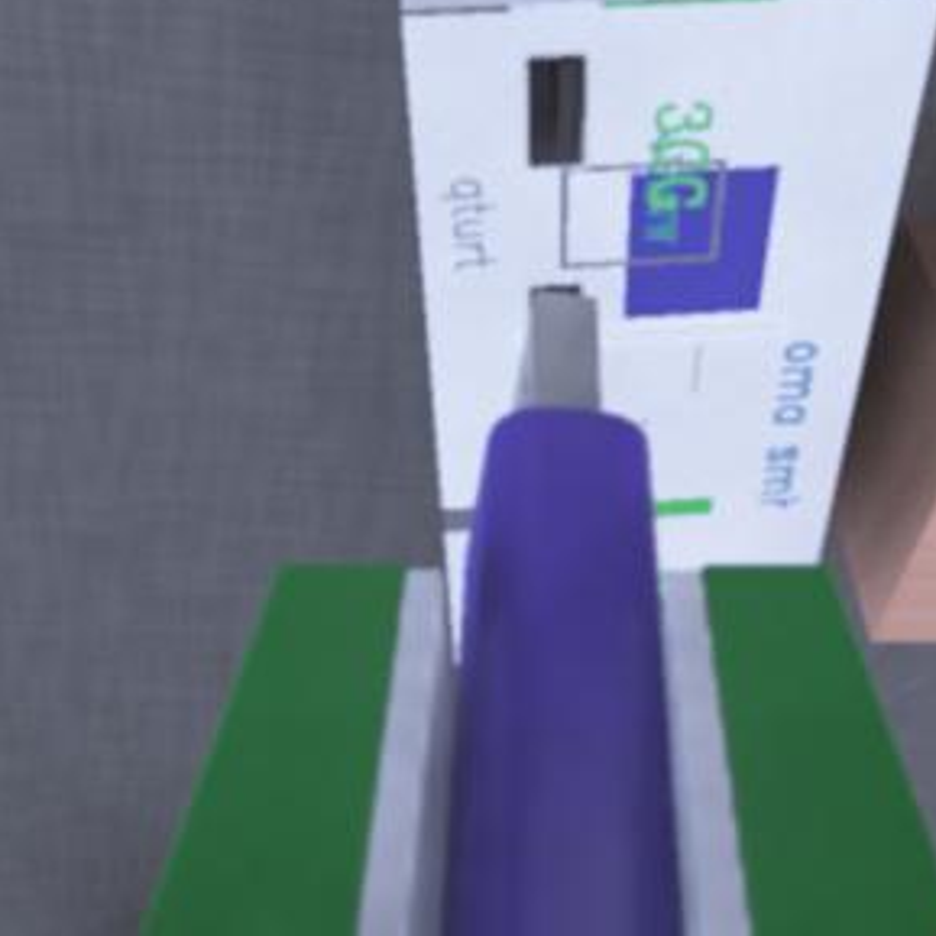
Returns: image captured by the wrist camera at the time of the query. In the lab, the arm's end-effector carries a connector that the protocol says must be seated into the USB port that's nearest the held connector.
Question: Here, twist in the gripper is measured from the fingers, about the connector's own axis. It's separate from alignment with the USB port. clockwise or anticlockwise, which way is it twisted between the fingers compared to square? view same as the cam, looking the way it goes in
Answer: clockwise
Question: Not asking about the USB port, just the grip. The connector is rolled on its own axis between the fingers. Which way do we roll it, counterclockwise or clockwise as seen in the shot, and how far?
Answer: Counterclockwise, 9°
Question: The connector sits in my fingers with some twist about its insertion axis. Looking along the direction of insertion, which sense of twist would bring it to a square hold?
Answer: Counterclockwise
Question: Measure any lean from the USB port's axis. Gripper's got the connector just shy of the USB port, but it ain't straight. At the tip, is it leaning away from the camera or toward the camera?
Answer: Away
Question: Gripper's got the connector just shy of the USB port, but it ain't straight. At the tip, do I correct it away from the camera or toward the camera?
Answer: Toward
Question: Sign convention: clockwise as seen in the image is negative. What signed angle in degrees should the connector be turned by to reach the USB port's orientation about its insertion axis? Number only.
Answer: 9
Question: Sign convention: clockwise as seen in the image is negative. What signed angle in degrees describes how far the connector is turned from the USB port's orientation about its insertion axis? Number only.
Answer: -9
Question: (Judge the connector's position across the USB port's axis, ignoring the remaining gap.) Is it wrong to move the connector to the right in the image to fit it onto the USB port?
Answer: No
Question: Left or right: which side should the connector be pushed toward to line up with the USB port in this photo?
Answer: right
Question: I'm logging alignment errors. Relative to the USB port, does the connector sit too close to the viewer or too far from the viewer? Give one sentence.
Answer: It sits too far from the viewer.
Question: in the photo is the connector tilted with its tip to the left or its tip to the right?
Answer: right
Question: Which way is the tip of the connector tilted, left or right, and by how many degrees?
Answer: Right, 4 degrees
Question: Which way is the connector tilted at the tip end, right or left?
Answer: Right
